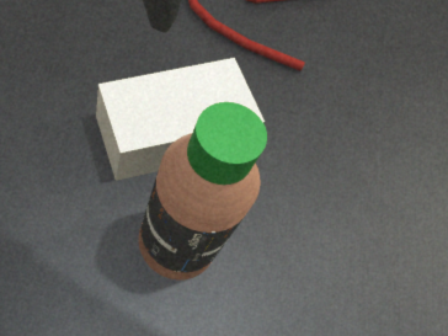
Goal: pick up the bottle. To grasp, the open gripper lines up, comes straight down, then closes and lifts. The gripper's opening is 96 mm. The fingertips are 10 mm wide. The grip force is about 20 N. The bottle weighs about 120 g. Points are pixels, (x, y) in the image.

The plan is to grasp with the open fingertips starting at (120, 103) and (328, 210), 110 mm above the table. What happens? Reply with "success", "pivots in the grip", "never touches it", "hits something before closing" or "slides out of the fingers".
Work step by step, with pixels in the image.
Way in: clear.
The fingers overlap it by 20 mm from their tips.
Width at the pads: 27 mm
Once gripped, the pads press on it head-on.
Weight: about 120 g
Center of mass: (195, 204), 0 mm horizontally from the middle of where it's gripped
The pads can hold that.
Answer: success
